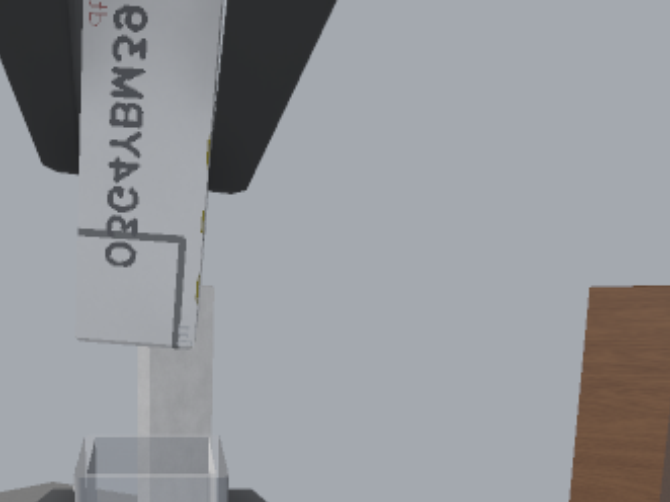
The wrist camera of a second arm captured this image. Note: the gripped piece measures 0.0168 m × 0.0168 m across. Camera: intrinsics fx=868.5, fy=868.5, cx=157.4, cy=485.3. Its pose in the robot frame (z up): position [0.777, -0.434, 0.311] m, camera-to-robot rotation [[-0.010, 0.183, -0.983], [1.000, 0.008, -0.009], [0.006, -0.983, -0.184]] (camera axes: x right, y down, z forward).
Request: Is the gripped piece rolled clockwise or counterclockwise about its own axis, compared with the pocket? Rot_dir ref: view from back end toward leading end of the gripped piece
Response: Clockwise

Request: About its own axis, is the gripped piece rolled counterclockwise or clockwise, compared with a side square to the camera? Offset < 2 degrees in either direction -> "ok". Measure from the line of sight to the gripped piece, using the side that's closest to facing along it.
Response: Clockwise

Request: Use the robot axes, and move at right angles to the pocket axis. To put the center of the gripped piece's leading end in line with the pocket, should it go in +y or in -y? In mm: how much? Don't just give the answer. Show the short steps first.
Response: Move right ≈ 1.7 mm, along [-0.02, 1.00, 0.01]
Move away from the camera ≈ -3.3 mm, along [-0.99, -0.03, 0.16]
y: 1.7 × 1.0 + -3.3 × -0.03 = 1.8 mm
Final answer: +y, 1.8 mm

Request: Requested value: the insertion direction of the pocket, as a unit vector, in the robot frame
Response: [-0.16, 0.00, -0.99]

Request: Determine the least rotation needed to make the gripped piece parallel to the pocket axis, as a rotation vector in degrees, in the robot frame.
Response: [4, -4, -1]

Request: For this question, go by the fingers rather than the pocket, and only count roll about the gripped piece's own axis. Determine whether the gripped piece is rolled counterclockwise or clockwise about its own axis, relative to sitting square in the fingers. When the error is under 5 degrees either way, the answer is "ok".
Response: ok

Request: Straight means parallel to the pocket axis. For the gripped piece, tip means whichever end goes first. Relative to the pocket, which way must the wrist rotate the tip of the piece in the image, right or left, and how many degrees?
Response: Right, 3 degrees

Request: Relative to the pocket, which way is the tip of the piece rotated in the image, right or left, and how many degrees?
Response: Left, 3 degrees

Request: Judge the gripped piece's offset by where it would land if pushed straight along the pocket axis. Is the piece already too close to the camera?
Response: No

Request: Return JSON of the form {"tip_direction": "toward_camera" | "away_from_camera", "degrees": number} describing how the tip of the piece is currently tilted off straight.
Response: {"tip_direction": "away_from_camera", "degrees": 4}

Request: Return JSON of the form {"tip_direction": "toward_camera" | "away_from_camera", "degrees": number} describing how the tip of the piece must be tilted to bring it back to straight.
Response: {"tip_direction": "toward_camera", "degrees": 4}
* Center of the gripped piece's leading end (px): (139, 332)
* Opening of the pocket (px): (151, 454)
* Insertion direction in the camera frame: [0.00, 0.94, 0.34]
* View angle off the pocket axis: 72 degrees
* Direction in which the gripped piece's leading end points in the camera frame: [-0.06, 0.92, 0.40]
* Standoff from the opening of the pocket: 18.0 mm
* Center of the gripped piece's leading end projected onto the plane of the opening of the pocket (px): (140, 448)
